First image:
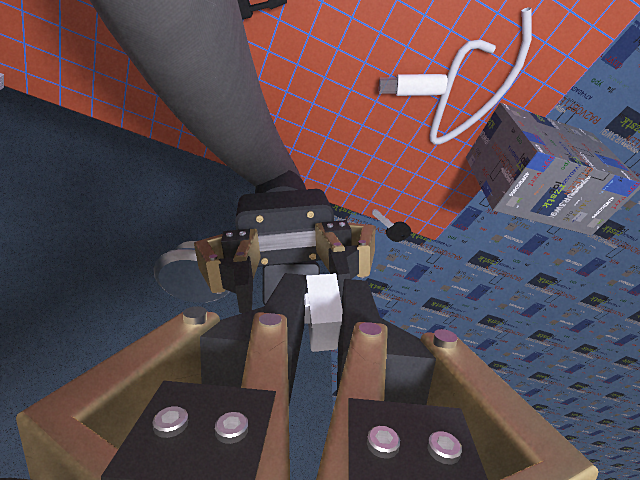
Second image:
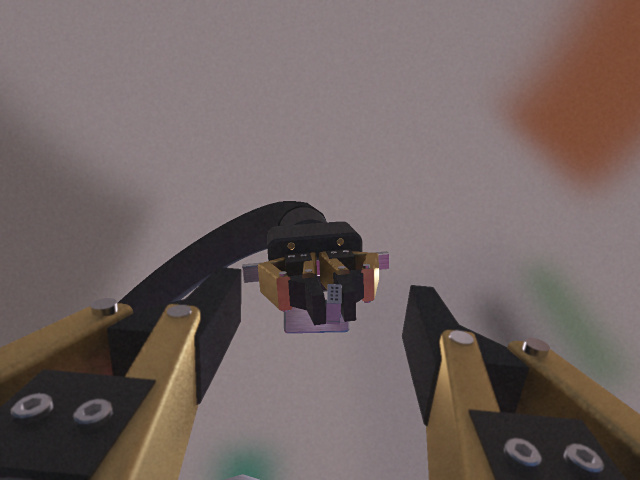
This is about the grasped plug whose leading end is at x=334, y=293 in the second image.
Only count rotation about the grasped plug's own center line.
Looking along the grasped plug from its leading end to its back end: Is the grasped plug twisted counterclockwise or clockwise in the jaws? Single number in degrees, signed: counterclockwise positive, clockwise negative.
-12

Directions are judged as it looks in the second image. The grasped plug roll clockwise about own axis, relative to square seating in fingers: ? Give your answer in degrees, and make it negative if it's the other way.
12

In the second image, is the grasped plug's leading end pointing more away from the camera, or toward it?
Toward

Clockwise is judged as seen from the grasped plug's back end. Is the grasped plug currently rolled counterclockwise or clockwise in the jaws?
Counterclockwise

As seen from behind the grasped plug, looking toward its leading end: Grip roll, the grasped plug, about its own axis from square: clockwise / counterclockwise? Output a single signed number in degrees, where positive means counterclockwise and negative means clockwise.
12
